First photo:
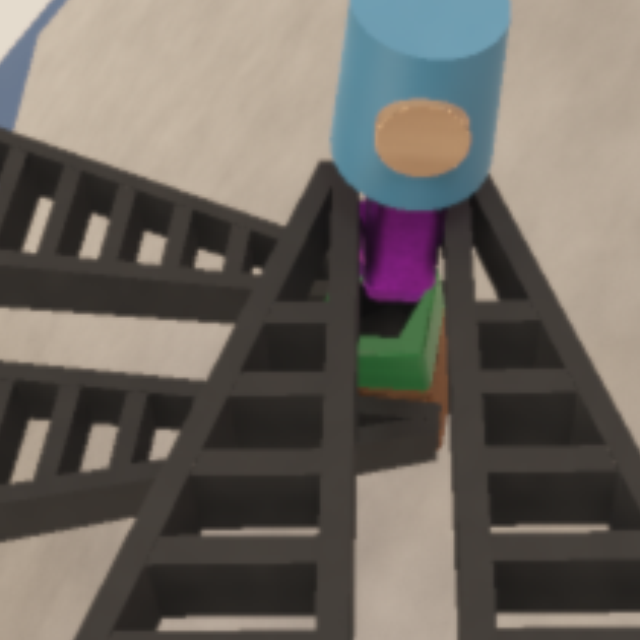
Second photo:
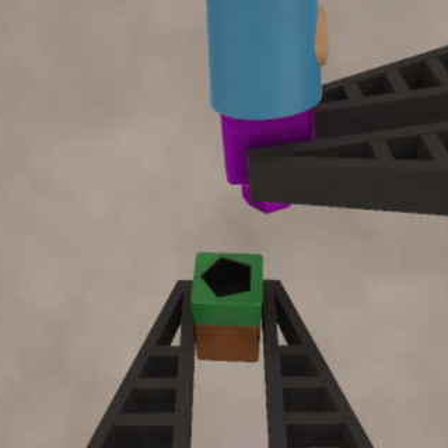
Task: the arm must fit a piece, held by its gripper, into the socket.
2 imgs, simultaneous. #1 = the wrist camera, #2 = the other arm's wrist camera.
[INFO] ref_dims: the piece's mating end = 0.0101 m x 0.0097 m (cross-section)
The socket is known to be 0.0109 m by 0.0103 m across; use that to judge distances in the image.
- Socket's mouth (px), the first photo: (377, 306)
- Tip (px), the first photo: (393, 277)
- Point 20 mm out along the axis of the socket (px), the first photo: (353, 201)
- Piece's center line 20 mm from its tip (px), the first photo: (411, 147)
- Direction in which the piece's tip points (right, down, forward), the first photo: [-0.09, 0.65, 0.75]
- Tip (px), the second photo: (270, 202)
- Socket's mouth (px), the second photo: (228, 276)
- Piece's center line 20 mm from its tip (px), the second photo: (266, 100)
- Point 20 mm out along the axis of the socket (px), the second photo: (226, 207)
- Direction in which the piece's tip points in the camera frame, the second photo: [0.07, 0.72, 0.69]
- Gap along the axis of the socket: 16.4 mm
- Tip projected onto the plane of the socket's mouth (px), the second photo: (266, 258)
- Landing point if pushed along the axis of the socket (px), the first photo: (410, 360)

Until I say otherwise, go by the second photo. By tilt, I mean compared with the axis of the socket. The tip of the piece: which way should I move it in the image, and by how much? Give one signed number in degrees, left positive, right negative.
4°

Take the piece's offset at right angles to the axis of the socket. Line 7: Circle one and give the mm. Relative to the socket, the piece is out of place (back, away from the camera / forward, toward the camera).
Back, away from the camera, 5.3 mm

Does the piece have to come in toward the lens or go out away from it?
in

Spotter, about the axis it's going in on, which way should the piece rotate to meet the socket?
Clockwise

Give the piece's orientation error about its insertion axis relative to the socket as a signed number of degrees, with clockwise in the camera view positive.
-9°

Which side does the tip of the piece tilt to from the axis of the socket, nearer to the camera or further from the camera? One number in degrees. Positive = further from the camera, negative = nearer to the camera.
-12
